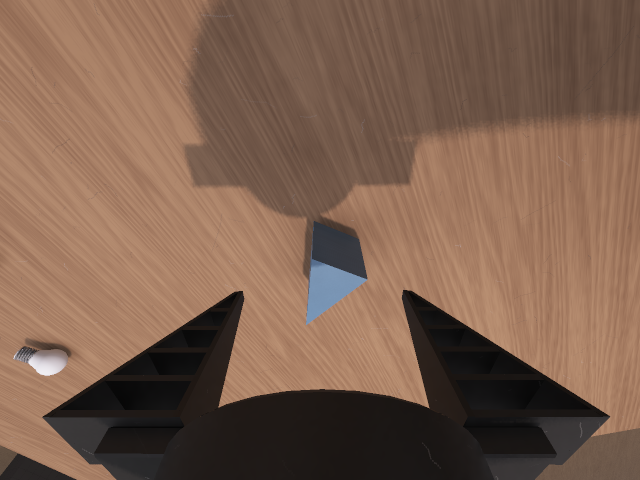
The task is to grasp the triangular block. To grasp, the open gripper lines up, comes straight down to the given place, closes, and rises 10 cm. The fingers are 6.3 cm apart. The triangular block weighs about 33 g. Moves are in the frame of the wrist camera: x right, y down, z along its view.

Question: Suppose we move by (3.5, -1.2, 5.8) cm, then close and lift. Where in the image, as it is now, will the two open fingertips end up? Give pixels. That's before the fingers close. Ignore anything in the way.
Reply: (327, 256) and (432, 255)

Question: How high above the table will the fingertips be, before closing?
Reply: 2.7 cm

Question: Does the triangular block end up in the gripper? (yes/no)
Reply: no

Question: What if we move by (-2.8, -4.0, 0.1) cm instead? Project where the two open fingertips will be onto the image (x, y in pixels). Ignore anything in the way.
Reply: (176, 194) and (332, 193)

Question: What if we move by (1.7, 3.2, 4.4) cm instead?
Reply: (296, 337) and (410, 337)

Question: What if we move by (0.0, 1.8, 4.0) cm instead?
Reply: (263, 314) and (380, 313)

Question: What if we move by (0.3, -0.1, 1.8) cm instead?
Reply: (259, 285) and (397, 284)

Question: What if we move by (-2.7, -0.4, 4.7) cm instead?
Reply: (218, 271) and (330, 270)

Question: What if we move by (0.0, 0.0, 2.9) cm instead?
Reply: (259, 283) and (385, 283)

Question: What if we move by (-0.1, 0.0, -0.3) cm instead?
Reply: (239, 296) and (402, 295)

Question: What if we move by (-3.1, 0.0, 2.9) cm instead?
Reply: (196, 283) and (322, 283)
